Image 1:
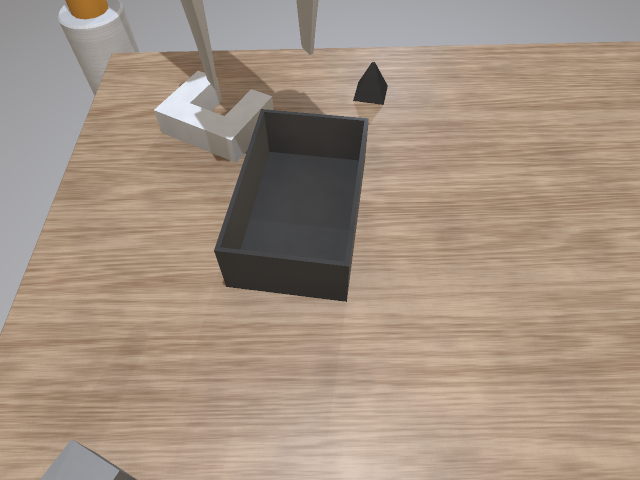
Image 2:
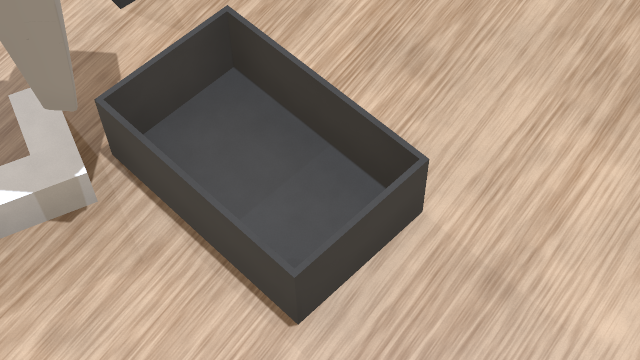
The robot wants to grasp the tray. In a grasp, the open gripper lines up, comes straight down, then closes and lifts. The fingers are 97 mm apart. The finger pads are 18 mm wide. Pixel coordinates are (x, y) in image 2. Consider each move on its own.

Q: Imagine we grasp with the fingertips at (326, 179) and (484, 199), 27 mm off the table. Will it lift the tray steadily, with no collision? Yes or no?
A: Yes

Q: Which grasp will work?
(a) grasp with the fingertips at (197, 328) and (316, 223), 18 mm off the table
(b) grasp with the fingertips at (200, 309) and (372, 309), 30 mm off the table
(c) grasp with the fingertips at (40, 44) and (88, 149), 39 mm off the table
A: (a)

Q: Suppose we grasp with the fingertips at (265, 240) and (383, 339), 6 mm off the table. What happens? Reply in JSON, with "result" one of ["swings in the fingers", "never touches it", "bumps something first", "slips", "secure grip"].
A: {"result": "secure grip"}

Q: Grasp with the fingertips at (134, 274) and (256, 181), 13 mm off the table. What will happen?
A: It's held firmly, and lifts cleanly.
